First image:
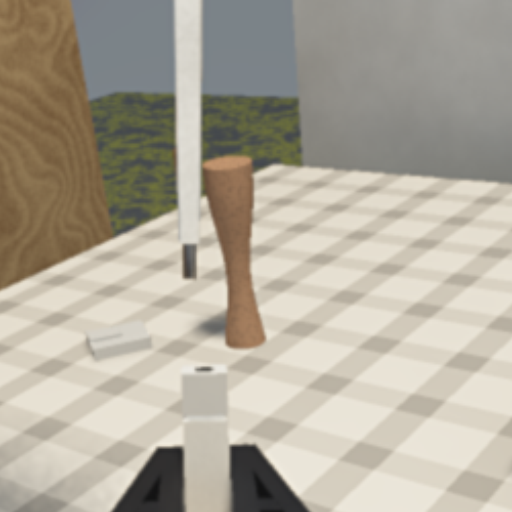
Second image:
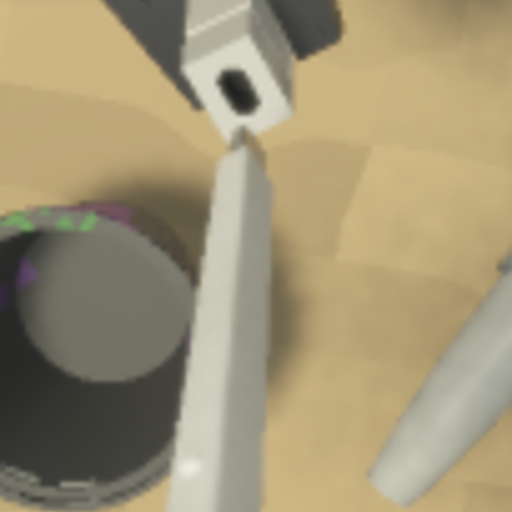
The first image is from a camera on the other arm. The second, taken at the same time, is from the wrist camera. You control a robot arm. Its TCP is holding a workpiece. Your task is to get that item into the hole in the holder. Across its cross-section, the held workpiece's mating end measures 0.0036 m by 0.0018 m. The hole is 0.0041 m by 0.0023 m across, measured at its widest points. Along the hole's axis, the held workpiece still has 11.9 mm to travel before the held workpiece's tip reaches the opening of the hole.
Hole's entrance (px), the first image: (204, 369)
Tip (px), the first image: (189, 279)
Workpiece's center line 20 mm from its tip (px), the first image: (188, 114)
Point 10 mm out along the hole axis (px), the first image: (201, 293)
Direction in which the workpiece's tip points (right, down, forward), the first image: [0.00, 0.97, 0.25]
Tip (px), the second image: (248, 145)
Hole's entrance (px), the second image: (238, 91)
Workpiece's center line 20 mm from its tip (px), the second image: (236, 282)
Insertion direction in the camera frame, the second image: [0.01, -0.62, 0.79]
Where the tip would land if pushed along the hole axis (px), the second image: (251, 76)
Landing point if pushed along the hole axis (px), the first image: (192, 370)
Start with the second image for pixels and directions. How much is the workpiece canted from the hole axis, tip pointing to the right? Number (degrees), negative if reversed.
1
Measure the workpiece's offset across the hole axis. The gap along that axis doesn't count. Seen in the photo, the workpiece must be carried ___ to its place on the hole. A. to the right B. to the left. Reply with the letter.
B
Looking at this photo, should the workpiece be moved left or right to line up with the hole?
It should be moved left.
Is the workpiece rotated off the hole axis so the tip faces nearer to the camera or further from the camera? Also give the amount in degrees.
Nearer, 1°
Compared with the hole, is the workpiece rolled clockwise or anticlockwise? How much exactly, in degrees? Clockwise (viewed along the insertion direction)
Hard to tell from this view: somewhere between 22° clockwise and 7° anticlockwise. A closer look or another angle would help.
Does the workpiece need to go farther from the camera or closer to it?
Farther from the camera, by 1.4 mm.
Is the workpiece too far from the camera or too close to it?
Too close to the camera, by 1.4 mm.
